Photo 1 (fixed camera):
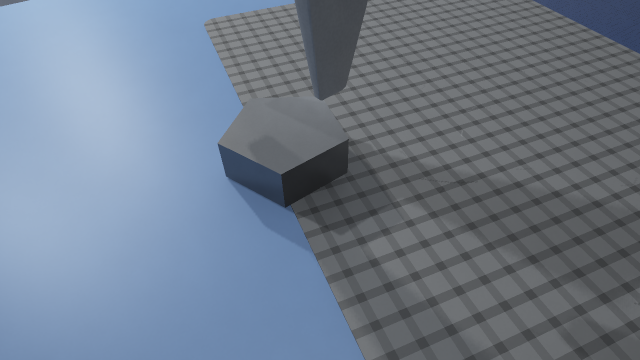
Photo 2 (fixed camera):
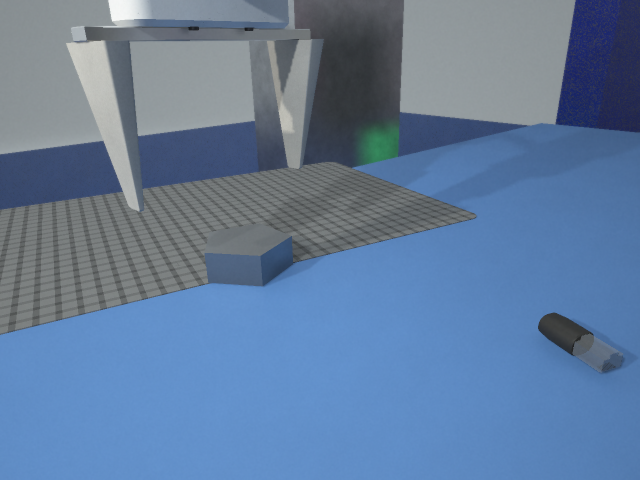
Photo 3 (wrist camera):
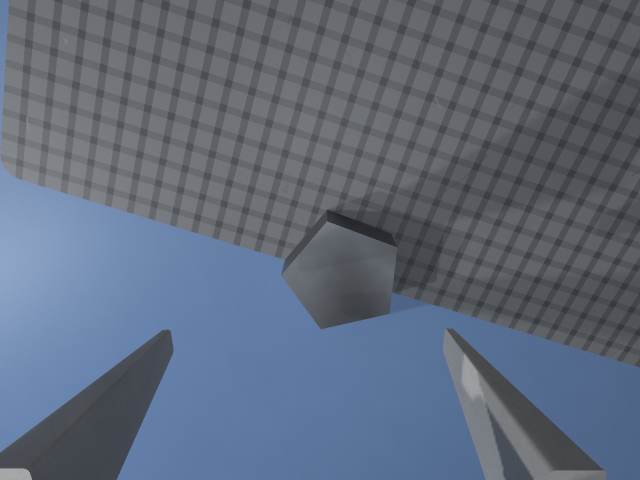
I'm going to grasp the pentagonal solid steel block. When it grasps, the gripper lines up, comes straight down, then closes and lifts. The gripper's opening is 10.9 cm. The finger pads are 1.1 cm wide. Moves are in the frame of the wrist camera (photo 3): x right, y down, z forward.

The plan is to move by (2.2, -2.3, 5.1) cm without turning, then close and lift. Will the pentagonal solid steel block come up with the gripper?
Yes.

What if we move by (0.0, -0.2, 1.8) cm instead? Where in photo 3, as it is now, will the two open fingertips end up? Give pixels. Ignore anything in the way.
(186, 326) and (431, 325)

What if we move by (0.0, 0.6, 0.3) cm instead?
(174, 351) and (440, 350)
